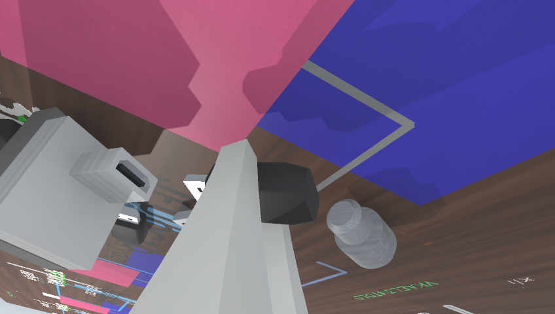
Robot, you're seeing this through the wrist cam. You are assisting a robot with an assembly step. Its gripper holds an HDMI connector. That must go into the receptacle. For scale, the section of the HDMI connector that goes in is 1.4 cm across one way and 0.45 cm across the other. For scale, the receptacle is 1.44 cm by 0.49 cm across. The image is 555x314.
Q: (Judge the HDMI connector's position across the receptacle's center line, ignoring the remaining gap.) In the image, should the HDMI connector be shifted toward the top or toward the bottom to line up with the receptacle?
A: Toward the top

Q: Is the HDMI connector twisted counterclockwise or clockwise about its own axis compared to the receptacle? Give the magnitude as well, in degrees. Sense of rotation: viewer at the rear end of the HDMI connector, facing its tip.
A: clockwise, 8 degrees

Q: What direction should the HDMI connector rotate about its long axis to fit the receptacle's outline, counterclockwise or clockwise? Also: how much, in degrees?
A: counterclockwise, 8 degrees

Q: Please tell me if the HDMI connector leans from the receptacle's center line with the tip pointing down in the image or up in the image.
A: up

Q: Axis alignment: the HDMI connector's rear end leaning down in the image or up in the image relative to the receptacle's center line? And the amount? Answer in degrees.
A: down, 5 degrees

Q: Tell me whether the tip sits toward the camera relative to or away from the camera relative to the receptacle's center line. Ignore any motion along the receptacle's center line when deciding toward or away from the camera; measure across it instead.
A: away
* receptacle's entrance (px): (135, 175)
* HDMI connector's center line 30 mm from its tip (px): (286, 194)
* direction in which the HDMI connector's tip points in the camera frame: [-0.92, 0.01, 0.40]
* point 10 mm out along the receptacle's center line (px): (159, 173)
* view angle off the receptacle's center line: 44 degrees
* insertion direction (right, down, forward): [-0.92, 0.09, 0.39]
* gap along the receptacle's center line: 19.7 mm
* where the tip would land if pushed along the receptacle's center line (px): (147, 193)
